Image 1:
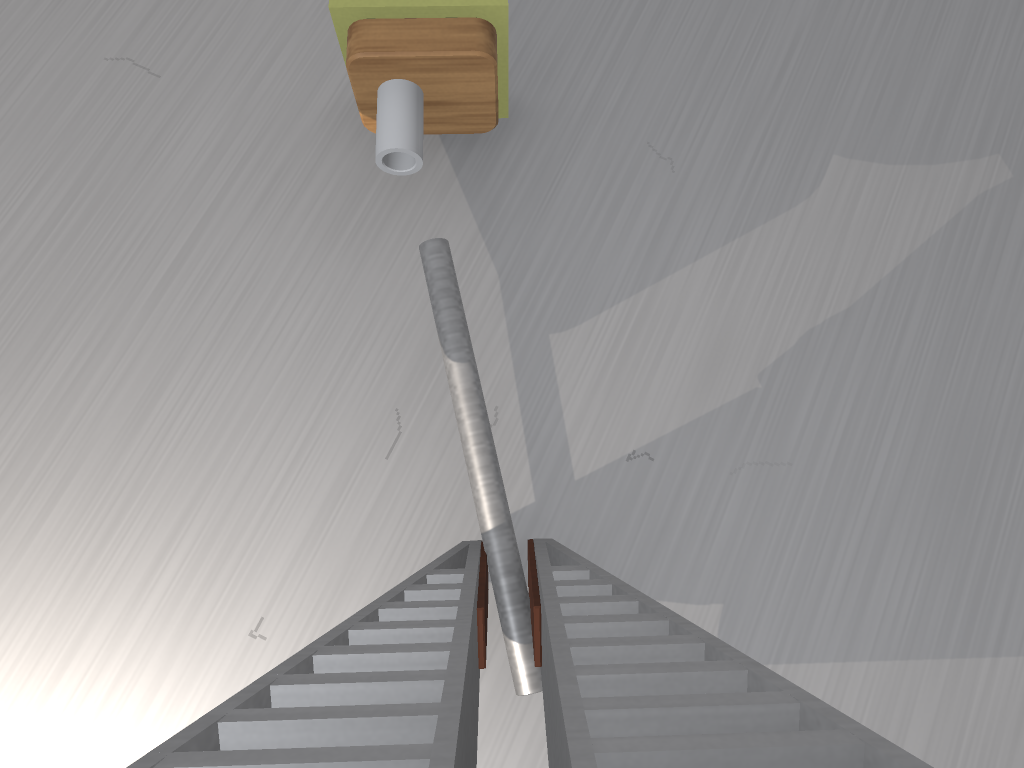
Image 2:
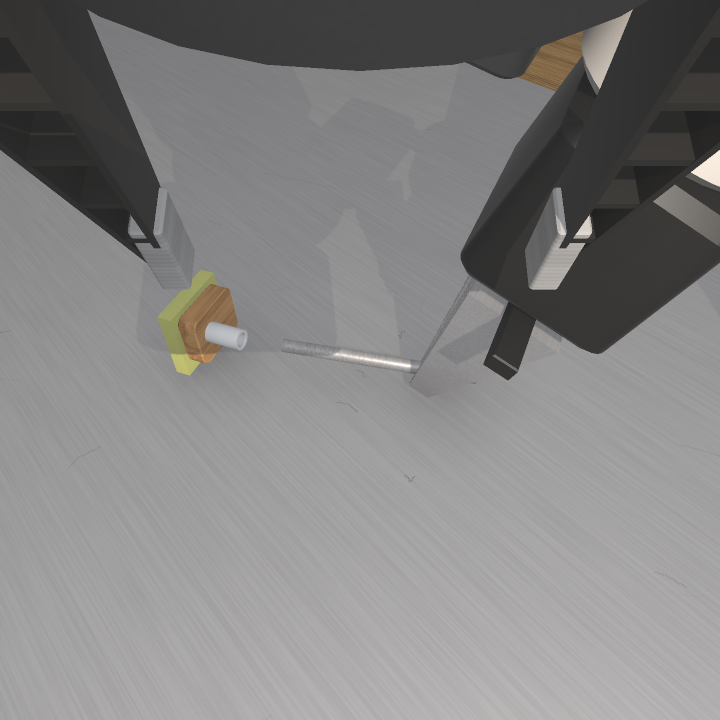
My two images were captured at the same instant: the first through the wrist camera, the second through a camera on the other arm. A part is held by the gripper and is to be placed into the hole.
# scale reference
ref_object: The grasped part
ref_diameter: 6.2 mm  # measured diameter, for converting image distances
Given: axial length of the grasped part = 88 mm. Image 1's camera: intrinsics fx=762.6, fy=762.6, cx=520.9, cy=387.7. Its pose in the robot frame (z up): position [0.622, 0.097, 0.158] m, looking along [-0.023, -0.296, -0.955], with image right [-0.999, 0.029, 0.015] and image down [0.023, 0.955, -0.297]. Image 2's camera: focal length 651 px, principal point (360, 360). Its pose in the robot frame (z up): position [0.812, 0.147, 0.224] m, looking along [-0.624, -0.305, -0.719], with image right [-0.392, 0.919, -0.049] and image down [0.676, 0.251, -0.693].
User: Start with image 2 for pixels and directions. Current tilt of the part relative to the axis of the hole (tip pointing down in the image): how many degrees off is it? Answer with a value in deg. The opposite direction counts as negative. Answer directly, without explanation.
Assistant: 6.0
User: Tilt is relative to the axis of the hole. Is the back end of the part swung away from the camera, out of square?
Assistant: Yes
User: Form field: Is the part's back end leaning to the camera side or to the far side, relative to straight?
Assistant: The back end leans 10.7° to the far side.
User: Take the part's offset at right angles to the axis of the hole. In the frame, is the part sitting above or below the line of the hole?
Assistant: Above
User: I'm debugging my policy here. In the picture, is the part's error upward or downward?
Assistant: Upward
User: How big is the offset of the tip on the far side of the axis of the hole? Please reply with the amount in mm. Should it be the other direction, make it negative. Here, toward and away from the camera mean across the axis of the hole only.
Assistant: 7
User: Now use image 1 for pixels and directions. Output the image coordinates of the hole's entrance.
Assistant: (399, 162)
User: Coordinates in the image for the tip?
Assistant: (433, 245)
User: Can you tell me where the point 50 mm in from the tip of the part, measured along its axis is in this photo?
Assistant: (486, 484)
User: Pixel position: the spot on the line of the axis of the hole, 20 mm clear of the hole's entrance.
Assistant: (397, 249)
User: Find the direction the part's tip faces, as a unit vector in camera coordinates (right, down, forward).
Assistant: [-0.23, -0.95, 0.21]
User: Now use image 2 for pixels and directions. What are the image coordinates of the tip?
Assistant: (283, 345)
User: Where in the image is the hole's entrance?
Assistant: (242, 340)
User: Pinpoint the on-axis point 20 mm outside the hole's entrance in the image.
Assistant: (280, 351)
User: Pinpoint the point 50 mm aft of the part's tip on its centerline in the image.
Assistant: (391, 363)
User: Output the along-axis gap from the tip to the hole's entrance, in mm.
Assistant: 17 mm
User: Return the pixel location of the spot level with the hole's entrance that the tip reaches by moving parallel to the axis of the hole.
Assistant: (250, 336)
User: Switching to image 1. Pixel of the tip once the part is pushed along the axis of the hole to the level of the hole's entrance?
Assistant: (434, 171)
